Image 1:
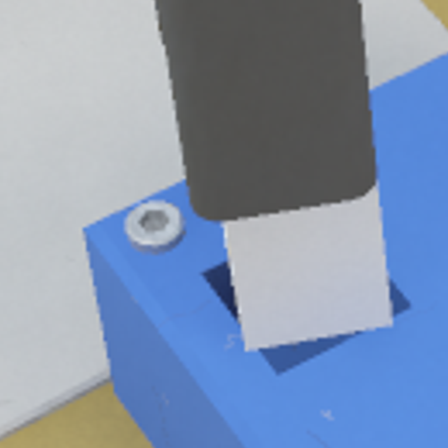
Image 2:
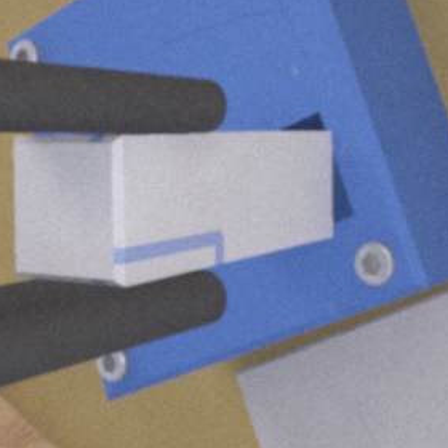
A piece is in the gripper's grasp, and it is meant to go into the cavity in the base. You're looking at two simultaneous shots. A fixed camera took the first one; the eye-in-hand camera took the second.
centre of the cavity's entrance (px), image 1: [306, 290]
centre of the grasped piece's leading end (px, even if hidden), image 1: [308, 286]
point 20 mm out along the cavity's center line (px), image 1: [291, 161]
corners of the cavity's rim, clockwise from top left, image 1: [200, 273], [334, 207], [412, 306], [278, 375]
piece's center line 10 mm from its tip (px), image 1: [300, 222]
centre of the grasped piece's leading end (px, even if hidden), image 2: [290, 182]
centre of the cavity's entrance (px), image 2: [293, 181]
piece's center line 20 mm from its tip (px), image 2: [197, 193]
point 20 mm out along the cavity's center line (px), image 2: [200, 189]
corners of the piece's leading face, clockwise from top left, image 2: [251, 136], [329, 136], [330, 230], [252, 226]
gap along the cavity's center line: 0.3 mm
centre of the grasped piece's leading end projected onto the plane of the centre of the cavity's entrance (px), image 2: [291, 182]
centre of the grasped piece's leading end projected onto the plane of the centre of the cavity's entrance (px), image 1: [309, 288]
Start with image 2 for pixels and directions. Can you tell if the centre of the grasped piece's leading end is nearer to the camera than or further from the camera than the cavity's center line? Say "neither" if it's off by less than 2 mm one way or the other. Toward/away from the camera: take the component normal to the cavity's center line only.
neither
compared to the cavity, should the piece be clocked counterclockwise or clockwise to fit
counterclockwise
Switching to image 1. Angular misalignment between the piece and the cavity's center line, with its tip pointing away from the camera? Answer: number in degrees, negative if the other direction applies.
-1
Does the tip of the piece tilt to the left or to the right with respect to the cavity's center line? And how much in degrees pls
right, 1°
